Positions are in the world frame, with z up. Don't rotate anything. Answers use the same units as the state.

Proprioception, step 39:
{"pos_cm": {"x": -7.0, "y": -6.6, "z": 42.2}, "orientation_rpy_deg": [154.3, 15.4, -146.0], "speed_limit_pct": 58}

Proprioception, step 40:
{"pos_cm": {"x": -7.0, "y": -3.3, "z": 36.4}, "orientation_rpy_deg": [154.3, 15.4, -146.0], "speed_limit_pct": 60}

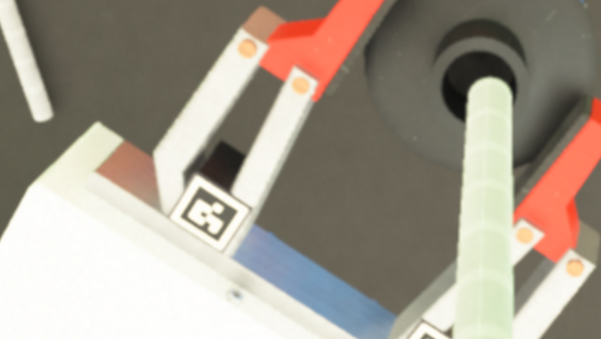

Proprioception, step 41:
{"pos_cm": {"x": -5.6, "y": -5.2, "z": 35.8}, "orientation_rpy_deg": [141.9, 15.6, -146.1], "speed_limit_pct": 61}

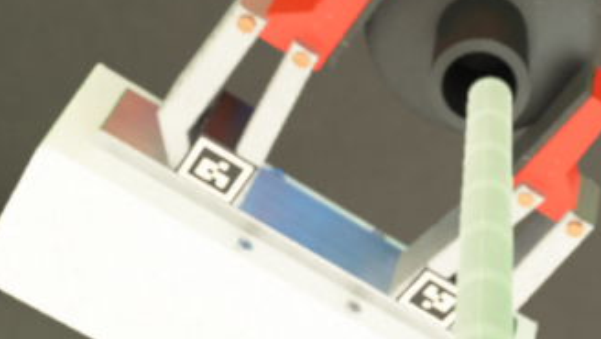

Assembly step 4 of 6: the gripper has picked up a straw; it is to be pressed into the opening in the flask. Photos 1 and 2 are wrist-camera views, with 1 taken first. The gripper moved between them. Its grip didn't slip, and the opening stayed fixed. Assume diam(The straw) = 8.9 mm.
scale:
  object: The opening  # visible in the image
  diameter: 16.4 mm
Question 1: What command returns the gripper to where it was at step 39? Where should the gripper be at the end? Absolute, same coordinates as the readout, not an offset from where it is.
{"x": -7.0, "y": -6.6, "z": 42.2}
